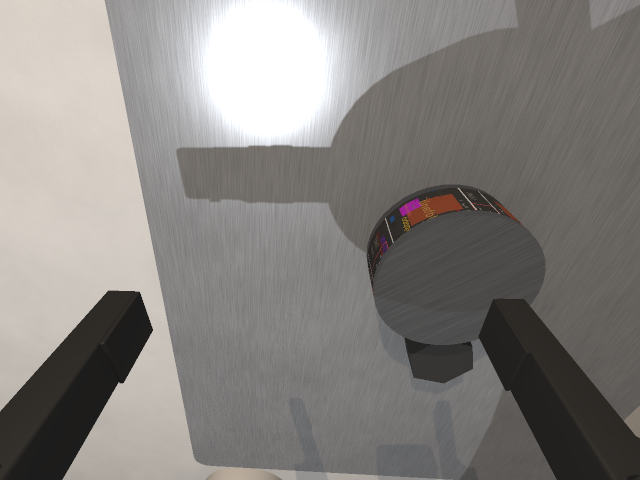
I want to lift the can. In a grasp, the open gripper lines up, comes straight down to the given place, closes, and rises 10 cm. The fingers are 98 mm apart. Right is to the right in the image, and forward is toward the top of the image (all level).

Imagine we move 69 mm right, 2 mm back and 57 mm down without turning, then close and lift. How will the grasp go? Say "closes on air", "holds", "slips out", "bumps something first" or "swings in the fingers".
closes on air
